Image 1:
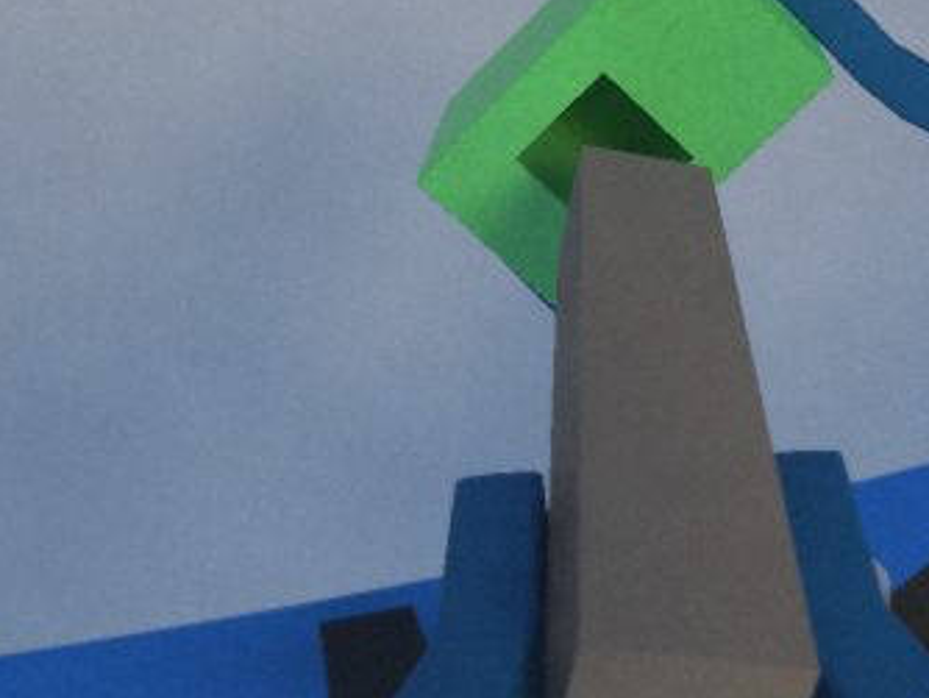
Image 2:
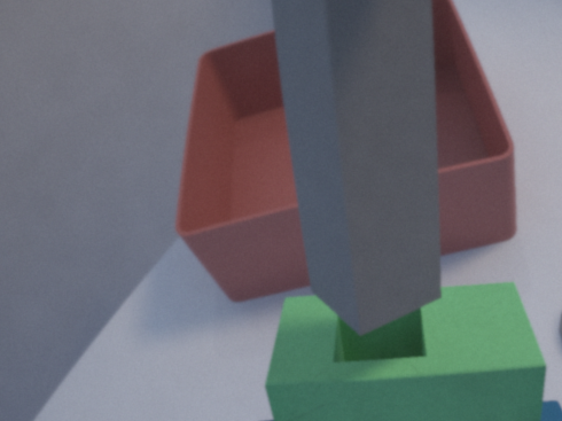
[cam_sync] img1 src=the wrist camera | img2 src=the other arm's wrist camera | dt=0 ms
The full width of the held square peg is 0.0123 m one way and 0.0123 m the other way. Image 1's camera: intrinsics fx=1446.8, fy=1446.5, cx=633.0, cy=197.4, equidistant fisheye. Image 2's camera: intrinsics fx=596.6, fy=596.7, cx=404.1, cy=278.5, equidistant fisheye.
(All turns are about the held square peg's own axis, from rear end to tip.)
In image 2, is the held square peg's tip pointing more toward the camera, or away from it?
Away
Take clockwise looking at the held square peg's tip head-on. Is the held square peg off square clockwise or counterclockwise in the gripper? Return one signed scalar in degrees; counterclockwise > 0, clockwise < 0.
+15
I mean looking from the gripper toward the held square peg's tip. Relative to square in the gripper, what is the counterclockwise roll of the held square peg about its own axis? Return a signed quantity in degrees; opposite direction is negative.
-15
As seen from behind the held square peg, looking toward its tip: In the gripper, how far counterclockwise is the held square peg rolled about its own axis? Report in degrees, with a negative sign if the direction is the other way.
-15
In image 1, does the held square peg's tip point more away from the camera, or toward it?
Away
